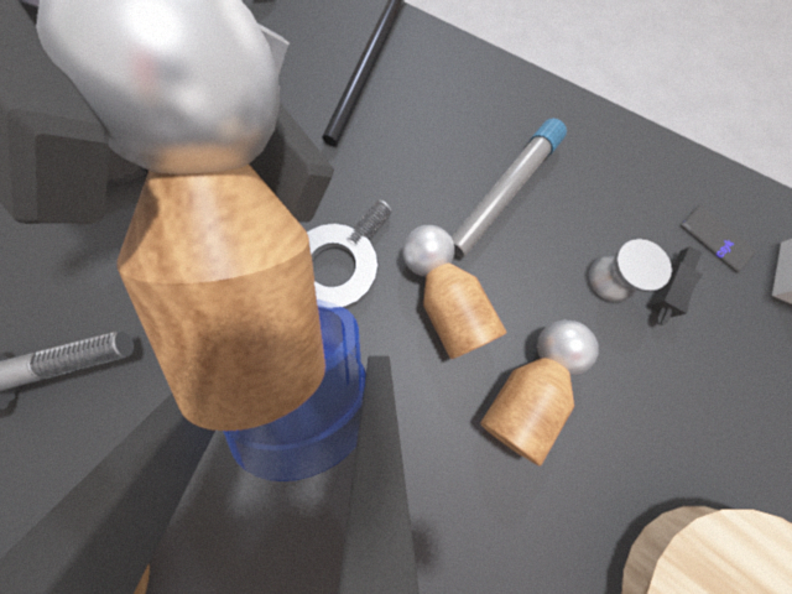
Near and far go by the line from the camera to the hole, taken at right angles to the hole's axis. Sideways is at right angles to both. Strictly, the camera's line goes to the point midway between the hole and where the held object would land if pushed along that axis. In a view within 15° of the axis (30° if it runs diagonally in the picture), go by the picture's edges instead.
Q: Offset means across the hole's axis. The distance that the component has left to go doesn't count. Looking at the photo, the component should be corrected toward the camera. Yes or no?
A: No
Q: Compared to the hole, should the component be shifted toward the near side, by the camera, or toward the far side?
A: Toward the far side, 16.2 mm.
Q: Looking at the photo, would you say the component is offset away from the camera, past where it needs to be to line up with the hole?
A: No
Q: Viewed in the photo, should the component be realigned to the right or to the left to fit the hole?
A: Right
